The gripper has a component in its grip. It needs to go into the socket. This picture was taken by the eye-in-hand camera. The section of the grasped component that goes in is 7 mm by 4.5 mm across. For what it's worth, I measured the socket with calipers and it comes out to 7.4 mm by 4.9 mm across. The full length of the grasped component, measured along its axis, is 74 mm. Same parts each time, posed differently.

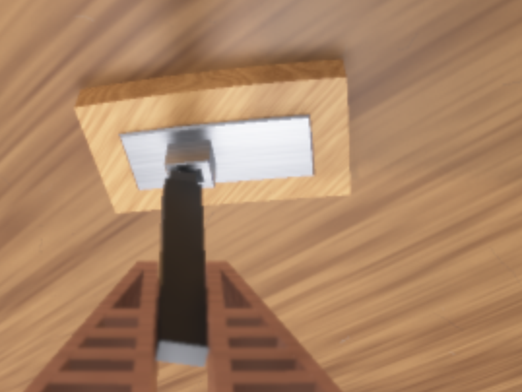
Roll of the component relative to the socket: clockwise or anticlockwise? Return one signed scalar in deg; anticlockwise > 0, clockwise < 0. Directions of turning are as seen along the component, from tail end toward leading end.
-21.2
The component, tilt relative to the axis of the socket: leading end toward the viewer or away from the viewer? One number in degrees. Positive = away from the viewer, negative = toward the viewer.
18.7
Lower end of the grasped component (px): (181, 178)
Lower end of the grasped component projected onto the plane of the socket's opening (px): (182, 176)

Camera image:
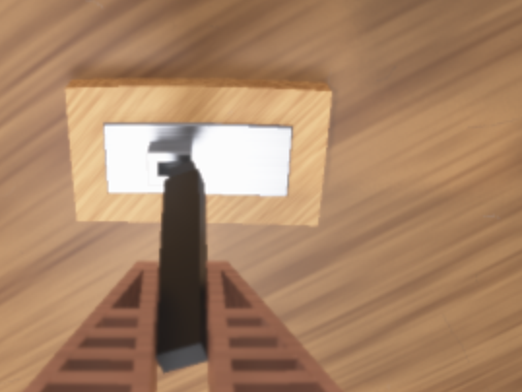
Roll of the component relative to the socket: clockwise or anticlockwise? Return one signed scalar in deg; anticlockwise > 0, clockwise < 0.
20.8
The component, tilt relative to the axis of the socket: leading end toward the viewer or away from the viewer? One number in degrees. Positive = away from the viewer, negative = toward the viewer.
-2.5
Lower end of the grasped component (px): (184, 170)
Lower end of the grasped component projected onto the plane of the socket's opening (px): (184, 170)

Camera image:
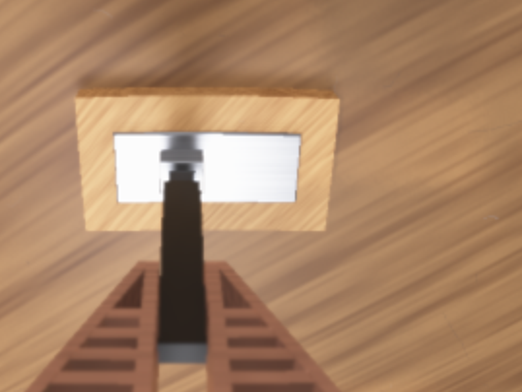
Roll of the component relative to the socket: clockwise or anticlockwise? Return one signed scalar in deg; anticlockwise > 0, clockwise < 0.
0.0
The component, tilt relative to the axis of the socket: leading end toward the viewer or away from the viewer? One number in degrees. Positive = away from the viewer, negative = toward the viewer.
0.0
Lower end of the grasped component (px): (181, 178)
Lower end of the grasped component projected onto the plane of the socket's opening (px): (181, 178)

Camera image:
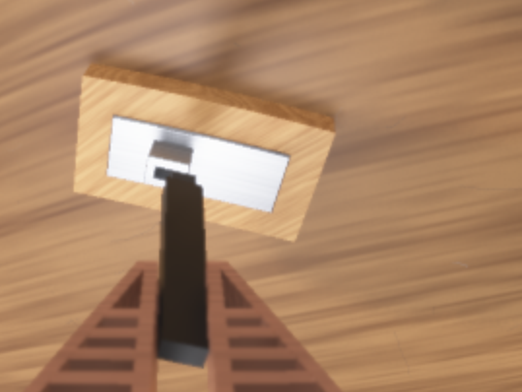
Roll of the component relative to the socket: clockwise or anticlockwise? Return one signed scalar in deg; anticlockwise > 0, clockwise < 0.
-4.8
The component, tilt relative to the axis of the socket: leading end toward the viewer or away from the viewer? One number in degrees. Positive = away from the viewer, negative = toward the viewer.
12.2
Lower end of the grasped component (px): (182, 178)
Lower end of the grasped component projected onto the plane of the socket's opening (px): (186, 164)

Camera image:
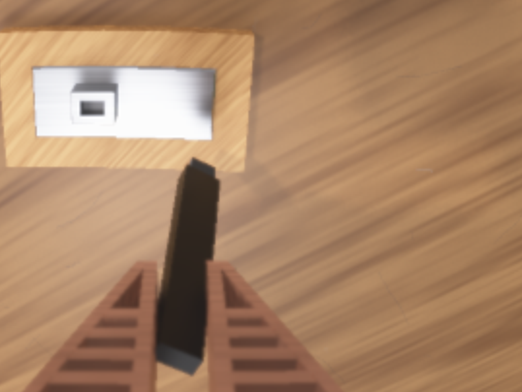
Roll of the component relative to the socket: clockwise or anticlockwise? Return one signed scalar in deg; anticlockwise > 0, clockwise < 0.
-24.3
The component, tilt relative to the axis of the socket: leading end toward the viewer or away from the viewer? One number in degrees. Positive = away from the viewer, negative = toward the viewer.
-5.6
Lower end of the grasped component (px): (200, 168)
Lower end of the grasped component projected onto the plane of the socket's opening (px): (200, 155)
